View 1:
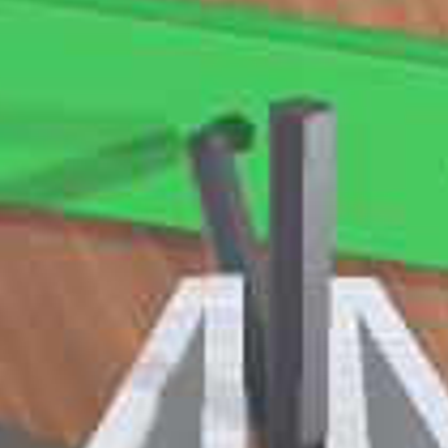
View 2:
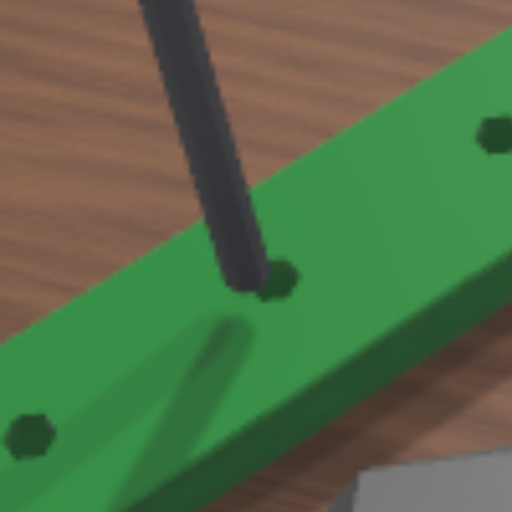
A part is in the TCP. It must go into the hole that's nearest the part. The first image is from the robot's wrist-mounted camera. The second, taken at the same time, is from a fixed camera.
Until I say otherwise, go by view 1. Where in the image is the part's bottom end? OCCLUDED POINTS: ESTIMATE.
[206, 146]
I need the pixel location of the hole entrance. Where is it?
[231, 134]
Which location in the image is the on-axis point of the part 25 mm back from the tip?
[227, 227]
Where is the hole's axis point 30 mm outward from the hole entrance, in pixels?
[237, 283]
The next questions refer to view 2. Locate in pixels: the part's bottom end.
[248, 279]
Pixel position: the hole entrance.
[273, 279]
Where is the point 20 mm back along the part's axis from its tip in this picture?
[203, 127]
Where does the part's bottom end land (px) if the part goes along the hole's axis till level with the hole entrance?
[253, 296]
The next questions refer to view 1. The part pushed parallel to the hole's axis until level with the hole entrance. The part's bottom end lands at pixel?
[205, 133]
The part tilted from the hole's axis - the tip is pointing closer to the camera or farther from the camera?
Farther
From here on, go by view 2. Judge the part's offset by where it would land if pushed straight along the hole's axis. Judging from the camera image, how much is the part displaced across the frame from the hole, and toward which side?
2 mm toward the left
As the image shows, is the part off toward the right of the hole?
No
